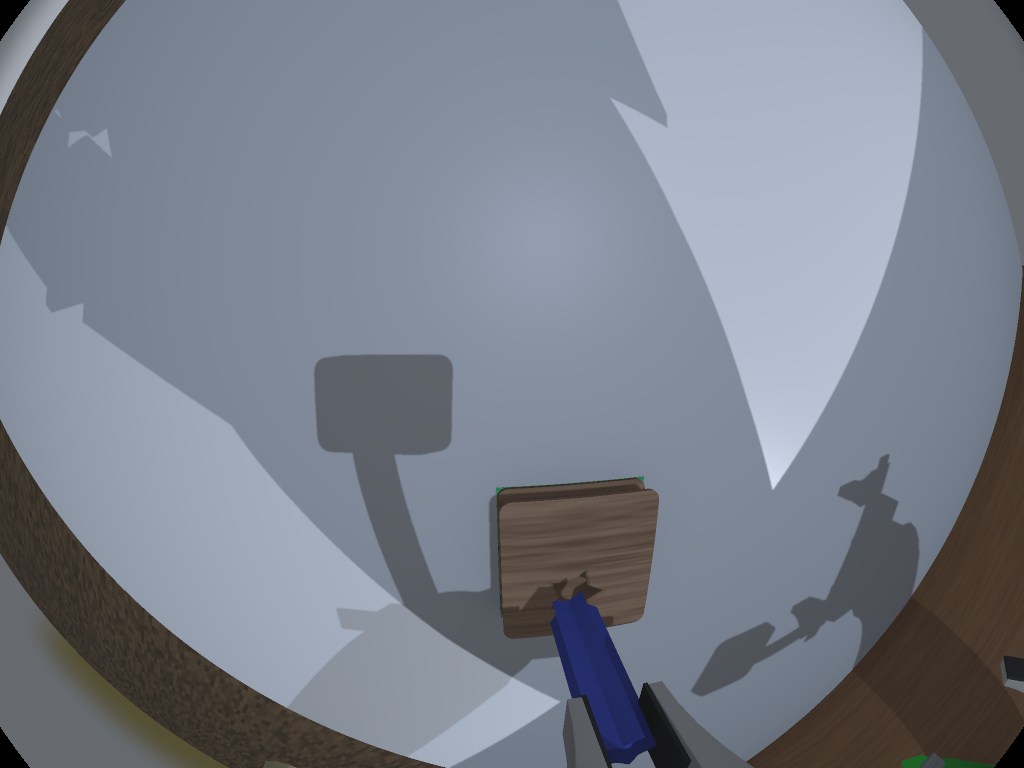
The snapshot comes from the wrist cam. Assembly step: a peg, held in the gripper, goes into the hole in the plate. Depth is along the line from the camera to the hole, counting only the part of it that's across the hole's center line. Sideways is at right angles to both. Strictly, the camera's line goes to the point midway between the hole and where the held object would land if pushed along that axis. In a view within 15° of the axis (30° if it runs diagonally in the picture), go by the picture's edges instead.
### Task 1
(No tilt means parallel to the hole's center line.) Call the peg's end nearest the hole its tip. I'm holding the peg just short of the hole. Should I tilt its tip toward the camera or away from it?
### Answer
Away from the camera.

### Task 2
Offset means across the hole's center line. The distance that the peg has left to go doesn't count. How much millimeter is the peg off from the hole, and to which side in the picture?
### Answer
3 mm to the left

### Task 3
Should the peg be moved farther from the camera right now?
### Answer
Yes

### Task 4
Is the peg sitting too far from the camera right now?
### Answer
No

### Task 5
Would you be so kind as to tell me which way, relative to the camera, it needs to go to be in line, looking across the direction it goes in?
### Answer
Away from the camera
